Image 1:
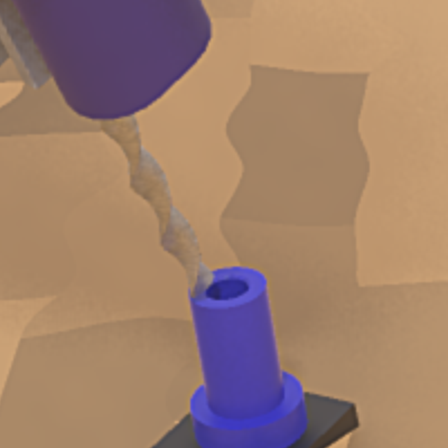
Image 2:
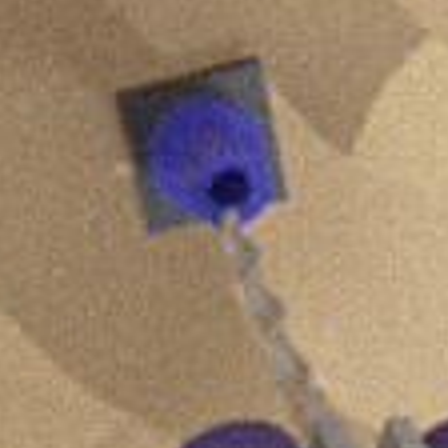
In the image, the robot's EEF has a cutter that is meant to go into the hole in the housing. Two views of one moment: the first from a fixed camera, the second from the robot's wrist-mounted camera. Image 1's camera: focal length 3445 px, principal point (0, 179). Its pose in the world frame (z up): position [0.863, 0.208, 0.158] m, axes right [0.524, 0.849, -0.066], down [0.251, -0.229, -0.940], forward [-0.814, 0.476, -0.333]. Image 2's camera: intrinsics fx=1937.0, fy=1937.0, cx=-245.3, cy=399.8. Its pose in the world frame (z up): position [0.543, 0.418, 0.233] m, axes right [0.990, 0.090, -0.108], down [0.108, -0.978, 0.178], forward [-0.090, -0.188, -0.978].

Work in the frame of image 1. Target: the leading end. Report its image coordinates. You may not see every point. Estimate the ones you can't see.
(201, 285)
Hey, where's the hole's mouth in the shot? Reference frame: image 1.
(226, 287)
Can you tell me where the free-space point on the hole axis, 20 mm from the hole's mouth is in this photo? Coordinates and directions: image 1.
(199, 127)
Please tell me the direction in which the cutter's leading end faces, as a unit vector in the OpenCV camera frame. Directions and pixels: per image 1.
[0.36, 0.65, 0.67]
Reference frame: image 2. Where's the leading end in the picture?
(229, 222)
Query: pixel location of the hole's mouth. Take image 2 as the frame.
(230, 189)
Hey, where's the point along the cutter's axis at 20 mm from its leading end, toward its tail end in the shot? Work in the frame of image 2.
(279, 337)
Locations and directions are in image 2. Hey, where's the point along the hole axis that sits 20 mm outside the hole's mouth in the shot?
(265, 241)
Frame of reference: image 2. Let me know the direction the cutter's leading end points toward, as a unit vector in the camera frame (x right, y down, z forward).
[-0.06, -0.64, 0.76]
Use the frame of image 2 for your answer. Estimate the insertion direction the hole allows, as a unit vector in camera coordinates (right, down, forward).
[0.06, -0.35, 0.93]
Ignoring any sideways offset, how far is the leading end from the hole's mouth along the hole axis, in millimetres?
1.8 mm
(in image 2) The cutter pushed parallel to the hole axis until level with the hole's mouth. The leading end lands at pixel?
(226, 218)
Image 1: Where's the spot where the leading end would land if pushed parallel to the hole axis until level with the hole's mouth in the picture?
(203, 299)
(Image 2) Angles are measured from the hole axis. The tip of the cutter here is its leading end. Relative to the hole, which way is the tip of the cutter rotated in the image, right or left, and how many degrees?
Left, 7 degrees
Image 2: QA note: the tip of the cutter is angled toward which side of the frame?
Left
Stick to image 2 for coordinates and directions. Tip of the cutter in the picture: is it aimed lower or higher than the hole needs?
higher
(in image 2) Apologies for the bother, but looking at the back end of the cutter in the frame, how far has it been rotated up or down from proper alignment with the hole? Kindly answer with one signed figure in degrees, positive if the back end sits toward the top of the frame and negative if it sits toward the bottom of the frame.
-19°
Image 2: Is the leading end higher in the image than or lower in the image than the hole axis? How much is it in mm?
3.2 mm lower
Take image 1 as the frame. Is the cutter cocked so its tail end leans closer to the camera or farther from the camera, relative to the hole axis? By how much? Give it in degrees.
17 degrees closer
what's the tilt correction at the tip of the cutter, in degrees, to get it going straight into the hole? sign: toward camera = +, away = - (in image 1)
+17°
